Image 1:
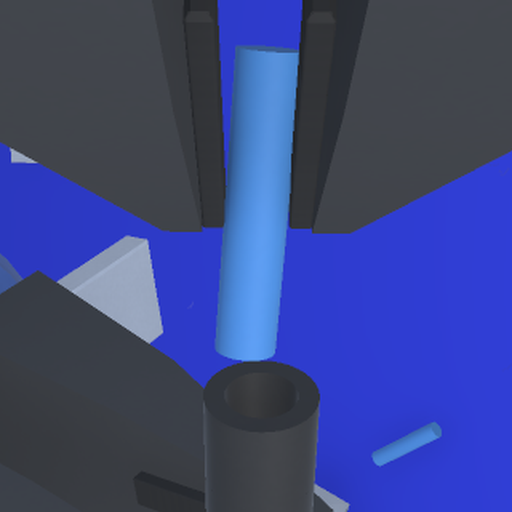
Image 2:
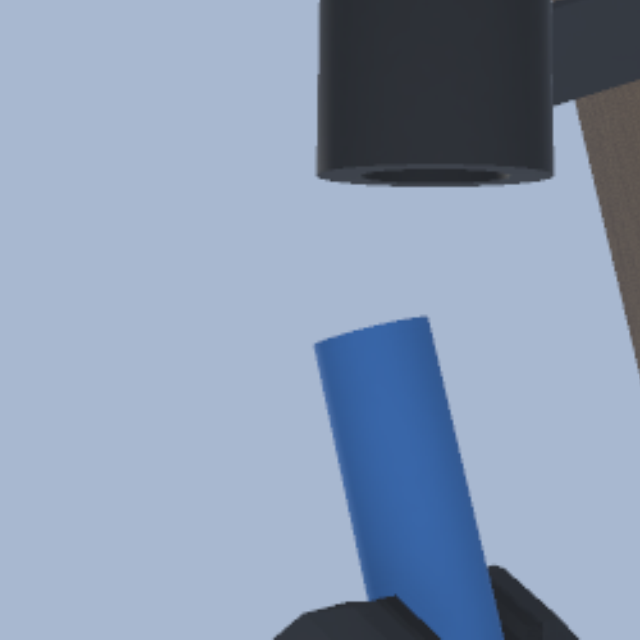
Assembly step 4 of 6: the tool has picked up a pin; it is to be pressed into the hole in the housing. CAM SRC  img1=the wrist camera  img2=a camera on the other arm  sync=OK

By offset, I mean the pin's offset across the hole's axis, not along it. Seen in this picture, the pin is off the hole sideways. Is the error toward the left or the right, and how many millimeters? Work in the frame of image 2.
Toward the left, 3 mm

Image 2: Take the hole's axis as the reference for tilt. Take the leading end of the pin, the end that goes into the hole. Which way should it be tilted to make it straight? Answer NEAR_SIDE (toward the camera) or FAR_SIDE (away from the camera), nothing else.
NEAR_SIDE

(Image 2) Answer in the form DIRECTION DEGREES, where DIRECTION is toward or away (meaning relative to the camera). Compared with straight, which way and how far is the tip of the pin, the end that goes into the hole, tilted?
away 4.2

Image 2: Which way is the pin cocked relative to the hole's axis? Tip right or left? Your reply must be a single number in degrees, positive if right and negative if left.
-13.5

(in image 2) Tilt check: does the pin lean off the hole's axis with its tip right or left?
left
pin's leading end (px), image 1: [245, 349]
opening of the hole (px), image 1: [261, 394]
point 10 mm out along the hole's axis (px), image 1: [262, 317]
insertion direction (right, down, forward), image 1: [0.00, 0.81, 0.58]
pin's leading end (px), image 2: [371, 331]
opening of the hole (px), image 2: [435, 176]
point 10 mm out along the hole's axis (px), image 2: [435, 371]
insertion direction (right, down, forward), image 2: [0.00, -0.97, 0.24]
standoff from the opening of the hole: 8 mm
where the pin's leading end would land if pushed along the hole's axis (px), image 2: [372, 176]
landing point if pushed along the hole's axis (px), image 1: [244, 410]
